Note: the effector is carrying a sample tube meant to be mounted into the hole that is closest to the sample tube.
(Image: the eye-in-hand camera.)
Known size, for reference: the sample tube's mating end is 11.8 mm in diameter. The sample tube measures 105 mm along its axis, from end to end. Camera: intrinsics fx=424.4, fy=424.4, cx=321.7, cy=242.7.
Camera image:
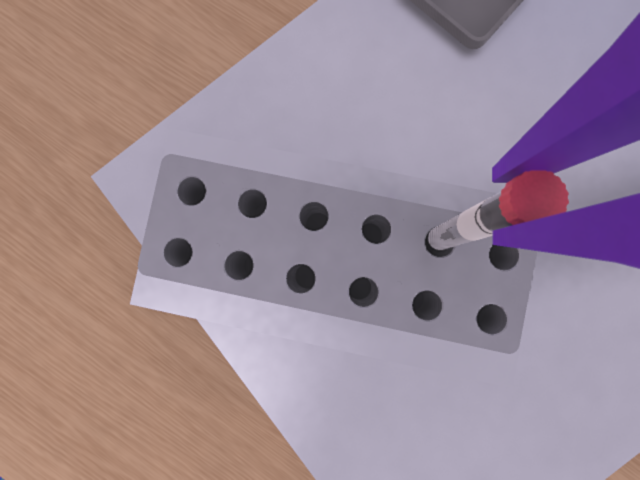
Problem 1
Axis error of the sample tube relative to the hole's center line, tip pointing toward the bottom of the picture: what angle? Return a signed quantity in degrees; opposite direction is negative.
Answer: 2
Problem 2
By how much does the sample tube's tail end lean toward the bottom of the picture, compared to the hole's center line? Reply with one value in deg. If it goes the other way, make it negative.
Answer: -2
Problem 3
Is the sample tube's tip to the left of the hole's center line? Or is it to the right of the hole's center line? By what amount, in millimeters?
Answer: left, 0.8 mm
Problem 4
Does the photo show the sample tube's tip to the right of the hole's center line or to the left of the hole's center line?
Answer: left
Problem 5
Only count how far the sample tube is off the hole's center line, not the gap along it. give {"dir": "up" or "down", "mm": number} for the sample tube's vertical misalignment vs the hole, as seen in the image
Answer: {"dir": "up", "mm": 1.7}
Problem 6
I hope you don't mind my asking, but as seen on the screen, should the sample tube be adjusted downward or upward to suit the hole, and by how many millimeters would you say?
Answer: Downward, 1.7 mm
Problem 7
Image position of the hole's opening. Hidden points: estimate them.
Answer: [440, 242]
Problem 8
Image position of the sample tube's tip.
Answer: [439, 238]
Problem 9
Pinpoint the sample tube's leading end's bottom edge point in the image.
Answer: [439, 248]
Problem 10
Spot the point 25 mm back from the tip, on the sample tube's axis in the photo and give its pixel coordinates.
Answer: [453, 232]
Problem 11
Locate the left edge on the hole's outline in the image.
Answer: [425, 242]
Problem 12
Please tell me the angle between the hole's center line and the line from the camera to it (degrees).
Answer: 14 degrees
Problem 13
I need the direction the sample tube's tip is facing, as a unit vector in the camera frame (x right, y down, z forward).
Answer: [0.04, 0.09, 1.00]
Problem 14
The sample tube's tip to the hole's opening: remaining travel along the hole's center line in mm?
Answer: Can't tell exactly from nearly end-on: probably 0 to 7 mm. A side view would settle it.
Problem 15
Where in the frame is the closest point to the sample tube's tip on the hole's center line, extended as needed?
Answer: [441, 241]
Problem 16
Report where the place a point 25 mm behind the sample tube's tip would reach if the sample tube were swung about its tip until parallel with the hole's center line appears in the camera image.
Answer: [453, 234]
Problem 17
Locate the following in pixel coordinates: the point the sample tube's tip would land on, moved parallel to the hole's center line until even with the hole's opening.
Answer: [438, 238]
